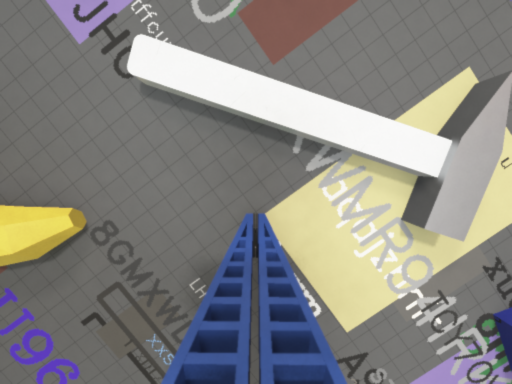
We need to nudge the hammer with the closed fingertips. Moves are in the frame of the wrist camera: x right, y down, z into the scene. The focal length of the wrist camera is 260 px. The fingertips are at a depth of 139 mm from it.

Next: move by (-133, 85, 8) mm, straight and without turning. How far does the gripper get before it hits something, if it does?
All the way

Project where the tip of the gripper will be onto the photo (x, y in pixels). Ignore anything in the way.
(21, 375)

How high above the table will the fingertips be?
11 mm
